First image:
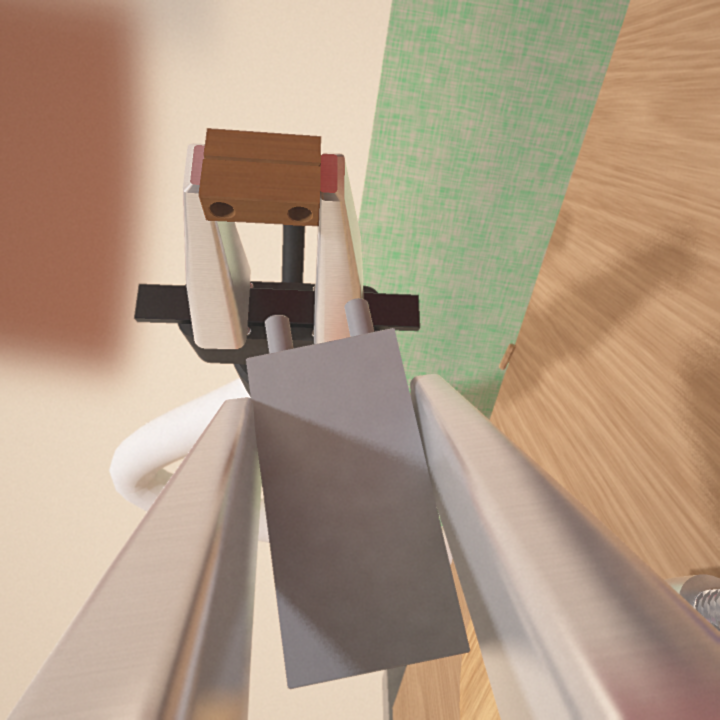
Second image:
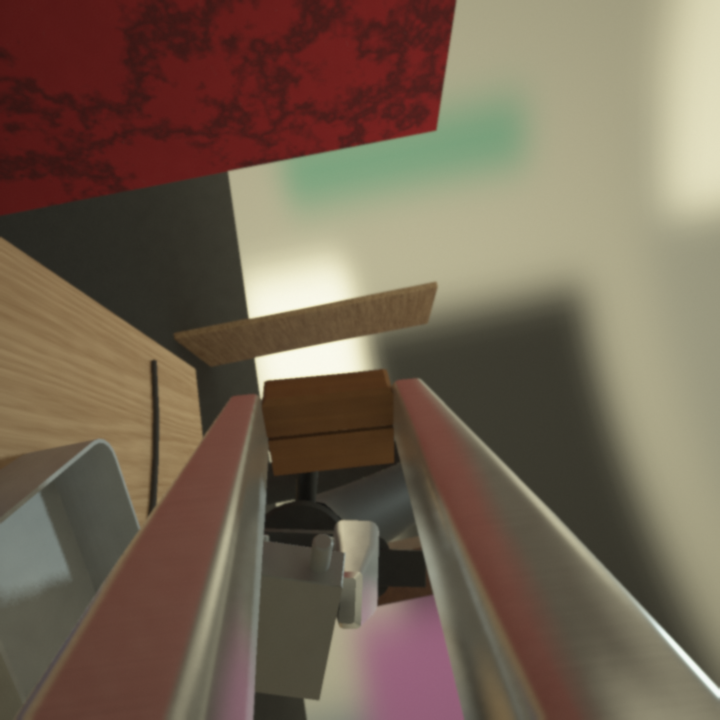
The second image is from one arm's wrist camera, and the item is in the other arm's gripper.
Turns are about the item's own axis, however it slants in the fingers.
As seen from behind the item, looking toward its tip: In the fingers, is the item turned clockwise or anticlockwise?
Anticlockwise

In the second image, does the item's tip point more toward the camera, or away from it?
Toward

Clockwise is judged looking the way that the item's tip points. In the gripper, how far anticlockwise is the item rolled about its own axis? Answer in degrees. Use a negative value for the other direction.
5
